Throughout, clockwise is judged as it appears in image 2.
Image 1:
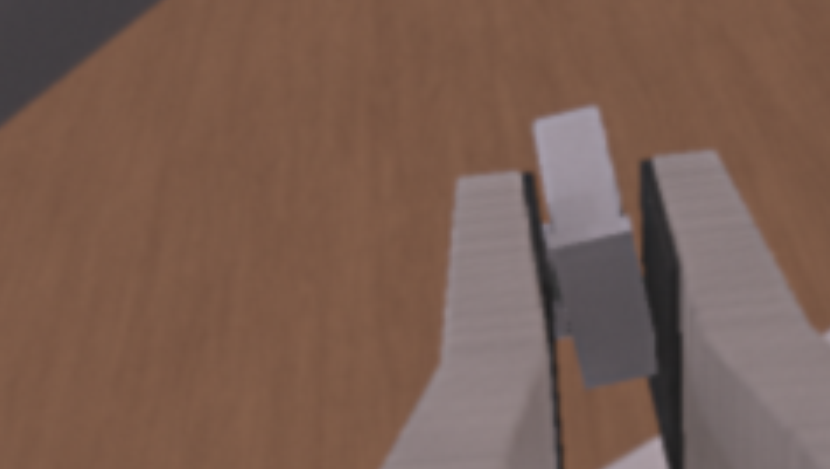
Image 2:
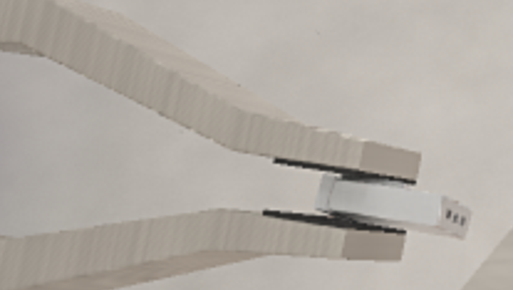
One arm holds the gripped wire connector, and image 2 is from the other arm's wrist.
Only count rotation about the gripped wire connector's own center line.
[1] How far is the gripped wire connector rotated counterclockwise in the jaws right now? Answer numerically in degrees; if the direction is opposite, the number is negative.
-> -9
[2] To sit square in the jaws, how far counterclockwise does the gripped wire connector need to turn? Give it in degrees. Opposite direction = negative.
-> 9
